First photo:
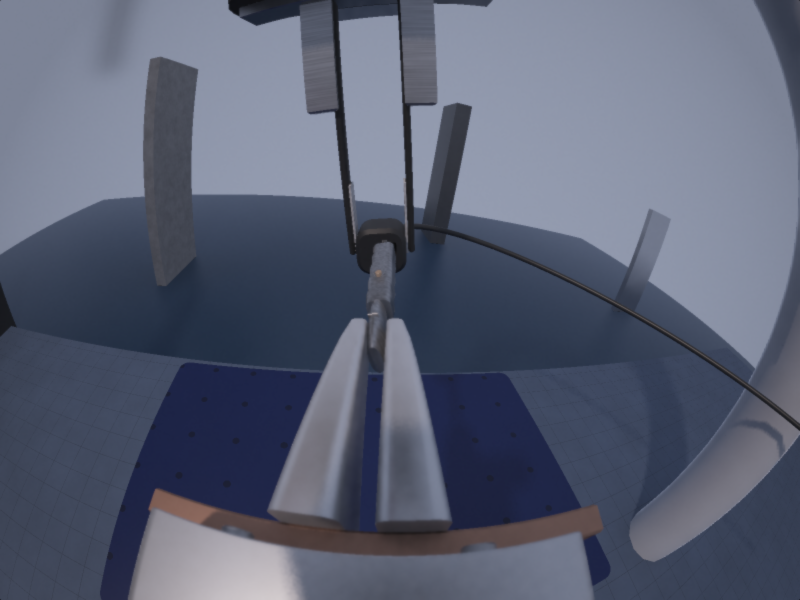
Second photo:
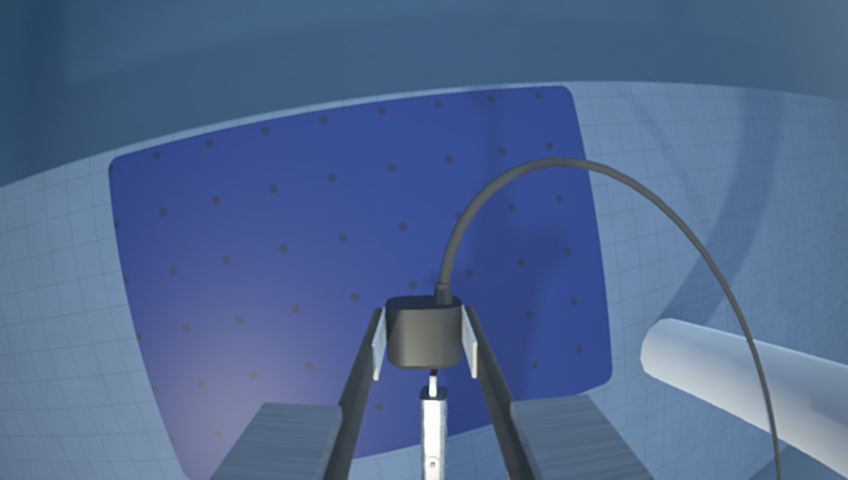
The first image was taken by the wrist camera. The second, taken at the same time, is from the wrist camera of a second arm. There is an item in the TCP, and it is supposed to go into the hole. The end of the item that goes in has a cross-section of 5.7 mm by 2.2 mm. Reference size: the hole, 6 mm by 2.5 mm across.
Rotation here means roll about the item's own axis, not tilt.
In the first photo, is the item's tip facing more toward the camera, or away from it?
away

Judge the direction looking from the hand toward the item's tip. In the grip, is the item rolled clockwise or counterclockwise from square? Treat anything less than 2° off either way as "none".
counterclockwise
